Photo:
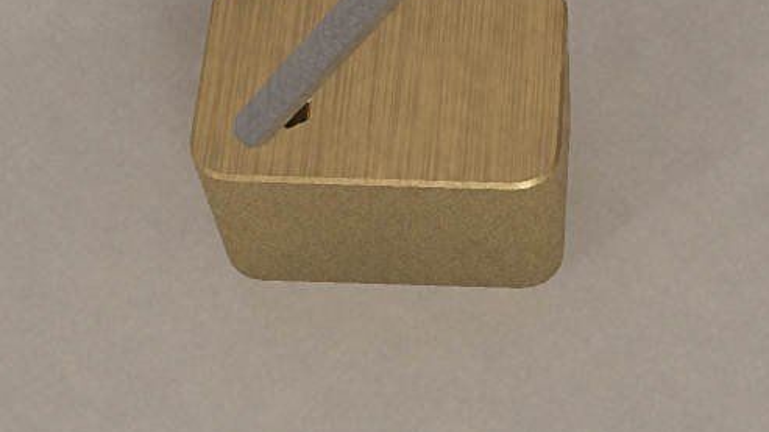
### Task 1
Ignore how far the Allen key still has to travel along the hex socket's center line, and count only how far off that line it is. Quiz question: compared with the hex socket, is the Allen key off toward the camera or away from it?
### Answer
Toward it
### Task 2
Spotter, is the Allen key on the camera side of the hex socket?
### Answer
Yes
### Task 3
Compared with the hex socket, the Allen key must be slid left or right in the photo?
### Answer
Right
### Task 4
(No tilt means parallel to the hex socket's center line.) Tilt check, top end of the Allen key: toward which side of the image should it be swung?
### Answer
Left
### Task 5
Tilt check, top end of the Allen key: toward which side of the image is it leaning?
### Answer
Right
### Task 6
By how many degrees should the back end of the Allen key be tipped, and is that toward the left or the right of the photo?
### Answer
31°, toward the left.
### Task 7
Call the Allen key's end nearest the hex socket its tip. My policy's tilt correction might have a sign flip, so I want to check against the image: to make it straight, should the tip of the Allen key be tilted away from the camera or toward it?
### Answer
The tip should be tilted toward the camera.
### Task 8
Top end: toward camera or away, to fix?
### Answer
away
